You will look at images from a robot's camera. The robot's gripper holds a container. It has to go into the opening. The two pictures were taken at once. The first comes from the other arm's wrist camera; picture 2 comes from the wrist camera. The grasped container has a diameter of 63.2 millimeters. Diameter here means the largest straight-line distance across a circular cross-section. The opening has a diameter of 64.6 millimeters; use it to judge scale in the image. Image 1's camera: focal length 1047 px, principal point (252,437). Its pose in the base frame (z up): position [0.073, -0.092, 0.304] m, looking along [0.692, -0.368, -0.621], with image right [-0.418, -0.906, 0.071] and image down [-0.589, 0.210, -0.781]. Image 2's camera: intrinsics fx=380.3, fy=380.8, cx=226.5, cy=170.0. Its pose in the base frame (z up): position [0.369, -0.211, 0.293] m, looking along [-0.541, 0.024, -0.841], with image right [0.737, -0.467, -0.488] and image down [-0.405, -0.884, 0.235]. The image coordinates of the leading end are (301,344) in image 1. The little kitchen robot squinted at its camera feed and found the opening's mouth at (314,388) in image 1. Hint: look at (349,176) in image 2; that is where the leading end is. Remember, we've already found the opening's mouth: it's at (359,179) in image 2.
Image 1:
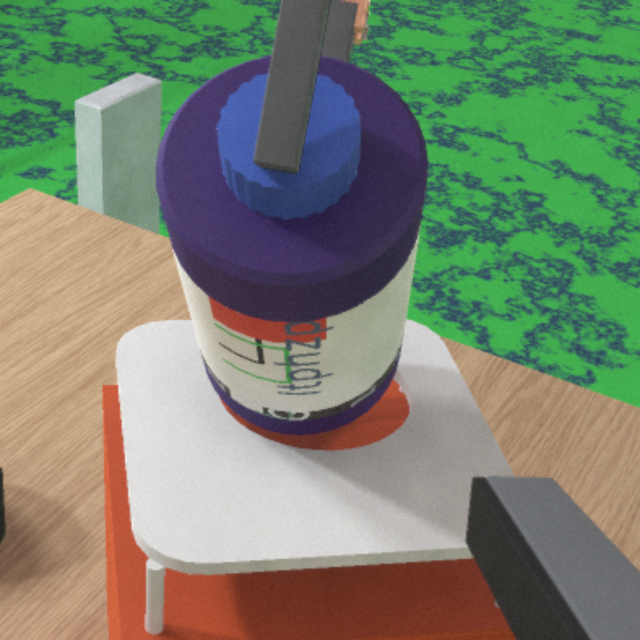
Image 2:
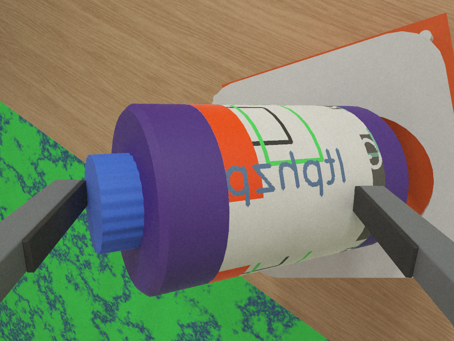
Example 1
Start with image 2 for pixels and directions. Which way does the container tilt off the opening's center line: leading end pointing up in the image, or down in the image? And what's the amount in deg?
Down, 3°

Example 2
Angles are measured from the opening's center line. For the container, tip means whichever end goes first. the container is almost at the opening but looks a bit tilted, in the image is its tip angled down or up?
its tip is angled down.

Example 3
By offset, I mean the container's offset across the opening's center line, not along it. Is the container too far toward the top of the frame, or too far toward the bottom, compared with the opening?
Too far toward the top

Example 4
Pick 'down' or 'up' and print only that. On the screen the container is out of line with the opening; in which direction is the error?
up

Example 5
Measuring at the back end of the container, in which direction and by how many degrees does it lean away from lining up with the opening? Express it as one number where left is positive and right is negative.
+32°

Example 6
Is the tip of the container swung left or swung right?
It's swung right.
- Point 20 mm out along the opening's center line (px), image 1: (321,337)
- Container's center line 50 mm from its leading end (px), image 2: (257,186)
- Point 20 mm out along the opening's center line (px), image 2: (351,190)
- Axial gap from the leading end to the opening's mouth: 0.0177 m
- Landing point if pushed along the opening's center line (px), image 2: (357,167)
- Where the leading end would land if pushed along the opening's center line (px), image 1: (295,389)

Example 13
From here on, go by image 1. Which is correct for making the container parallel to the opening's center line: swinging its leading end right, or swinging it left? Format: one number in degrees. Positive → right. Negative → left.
-4

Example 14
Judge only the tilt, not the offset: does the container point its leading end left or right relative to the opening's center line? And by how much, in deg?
Right, 4°

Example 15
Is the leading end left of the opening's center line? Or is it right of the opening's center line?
Left

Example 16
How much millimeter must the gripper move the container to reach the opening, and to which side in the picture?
6.1 mm to the right
